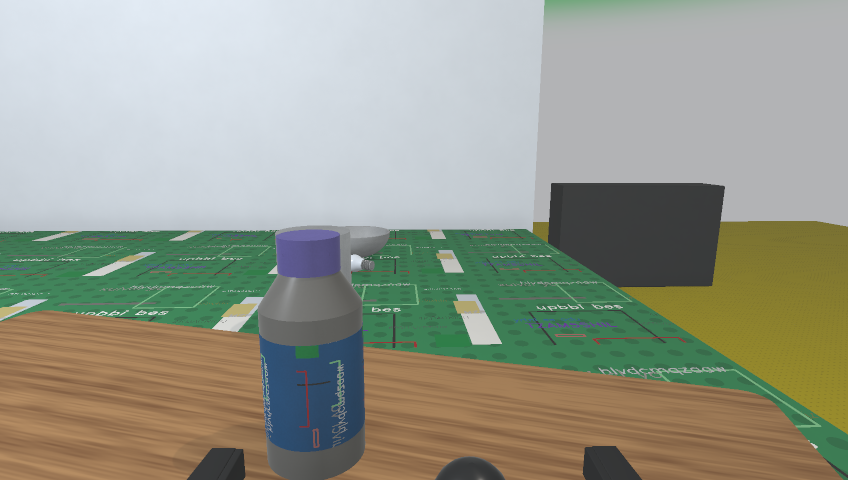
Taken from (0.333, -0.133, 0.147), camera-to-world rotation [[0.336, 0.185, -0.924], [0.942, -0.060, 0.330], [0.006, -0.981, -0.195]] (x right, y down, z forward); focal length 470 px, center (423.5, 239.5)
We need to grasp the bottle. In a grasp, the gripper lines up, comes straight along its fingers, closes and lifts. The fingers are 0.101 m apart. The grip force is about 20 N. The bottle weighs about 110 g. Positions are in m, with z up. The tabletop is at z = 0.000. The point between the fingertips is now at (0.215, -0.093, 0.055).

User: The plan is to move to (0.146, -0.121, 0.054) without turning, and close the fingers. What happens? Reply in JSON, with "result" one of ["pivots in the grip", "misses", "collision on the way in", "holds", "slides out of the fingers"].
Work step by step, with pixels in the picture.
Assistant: Open fingertips: (175, 375) and (420, 375)
Their height above the table: 0.054 m
Way in: clear.
Between the pads: nothing. They close 0.005 m short of it.
Answer: {"result": "misses"}
